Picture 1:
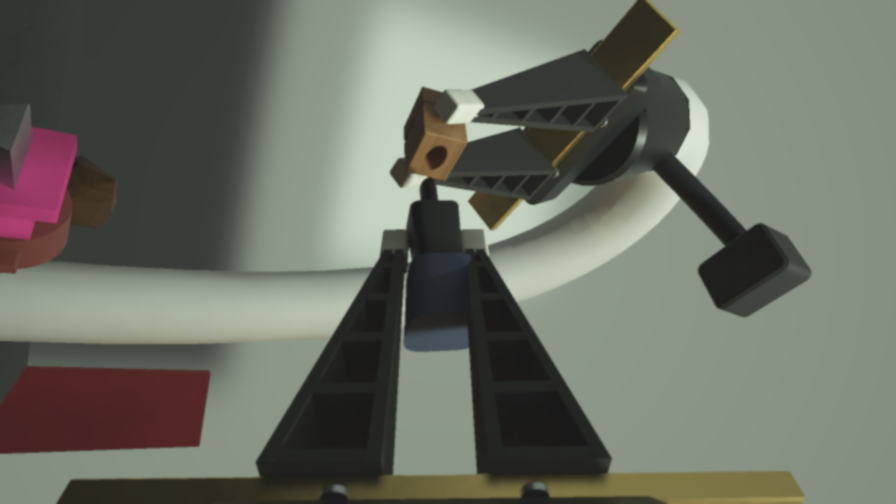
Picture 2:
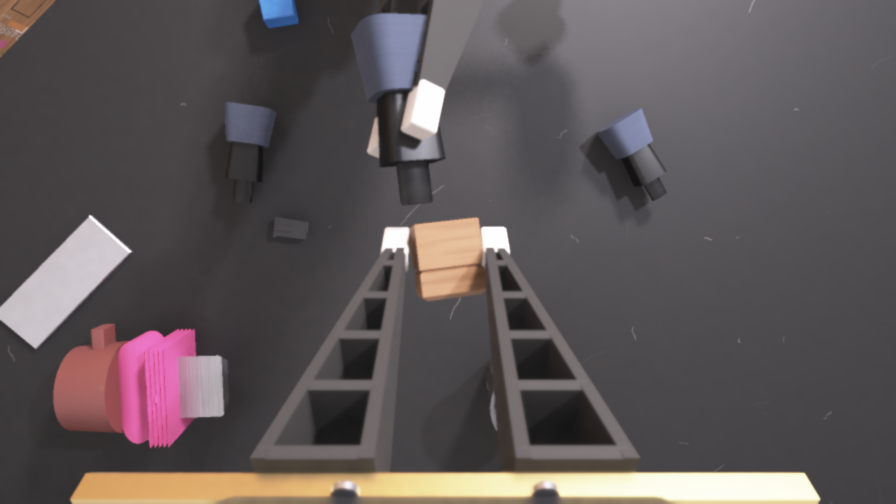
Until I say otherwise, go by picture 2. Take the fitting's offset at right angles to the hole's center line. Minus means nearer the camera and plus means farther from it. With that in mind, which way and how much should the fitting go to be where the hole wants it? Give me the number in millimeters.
+1 mm
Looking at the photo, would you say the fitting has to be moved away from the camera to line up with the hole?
Yes
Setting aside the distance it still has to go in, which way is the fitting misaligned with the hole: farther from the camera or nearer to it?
Nearer
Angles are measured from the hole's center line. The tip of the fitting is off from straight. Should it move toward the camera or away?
toward
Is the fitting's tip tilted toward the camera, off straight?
No.
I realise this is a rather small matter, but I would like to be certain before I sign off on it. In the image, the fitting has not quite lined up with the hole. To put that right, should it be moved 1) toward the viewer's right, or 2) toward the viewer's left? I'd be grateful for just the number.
1
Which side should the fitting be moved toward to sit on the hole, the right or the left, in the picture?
right
